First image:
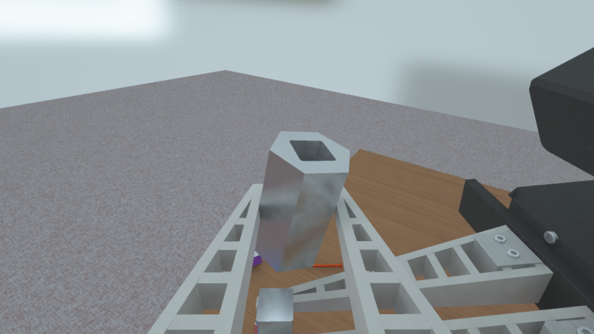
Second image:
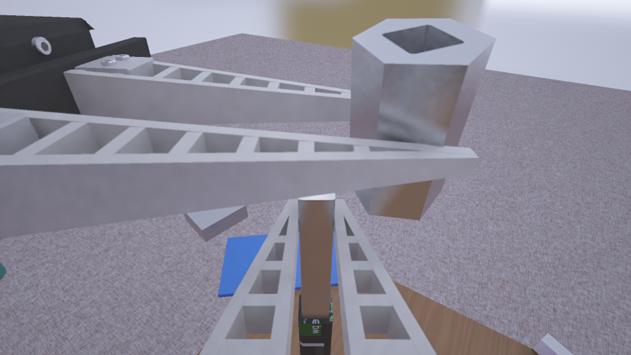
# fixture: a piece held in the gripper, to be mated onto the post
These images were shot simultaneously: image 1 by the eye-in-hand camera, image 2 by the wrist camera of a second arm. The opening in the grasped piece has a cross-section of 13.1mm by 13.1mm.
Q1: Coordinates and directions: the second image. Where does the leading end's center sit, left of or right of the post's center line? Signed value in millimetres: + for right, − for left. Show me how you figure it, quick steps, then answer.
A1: Leading end at (393, 186), post at (316, 188)
Gap along the axis ≈ 3.0 mm
Pushed straight on, it lands at (392, 194)
Its miss has a component of 75.9 px right
Scale that way ≈ 2.91 px/mm
Offset = 75.9 / 2.91 = 26.1 mm
So: 26.1
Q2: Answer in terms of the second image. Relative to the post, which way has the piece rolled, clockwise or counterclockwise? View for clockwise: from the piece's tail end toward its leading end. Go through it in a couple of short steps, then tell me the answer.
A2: Across its leading end, its midline runs from (357, 198) to (427, 176)
Matched to the post, that would run from (354, 188) to (433, 185)
So it's rolled about 19° counterclockwise
So: counterclockwise
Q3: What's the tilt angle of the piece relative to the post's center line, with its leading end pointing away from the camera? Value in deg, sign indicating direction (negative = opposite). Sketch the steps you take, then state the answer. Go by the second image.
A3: If it were straight, the piece would be seen about 56° from end-on
It's seen about 44° from end-on
Its tail end leans 56 - 44 = 12° closer to the camera, so its leading end points farther from the camera
So: 12
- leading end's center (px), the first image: (286, 244)
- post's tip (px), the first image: (275, 303)
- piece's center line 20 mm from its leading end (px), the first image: (295, 210)
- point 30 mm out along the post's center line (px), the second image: (317, 105)
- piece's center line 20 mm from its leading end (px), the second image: (402, 139)
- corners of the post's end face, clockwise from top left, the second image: (299, 178), (333, 178), (335, 199), (297, 199)
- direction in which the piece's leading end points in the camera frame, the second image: [0.07, 0.71, 0.70]
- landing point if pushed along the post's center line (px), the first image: (286, 249)
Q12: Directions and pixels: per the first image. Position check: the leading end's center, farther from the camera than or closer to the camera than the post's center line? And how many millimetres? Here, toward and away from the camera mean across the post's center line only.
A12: 25.6 mm farther
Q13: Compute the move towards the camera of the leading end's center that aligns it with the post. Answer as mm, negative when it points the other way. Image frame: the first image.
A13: 25.6
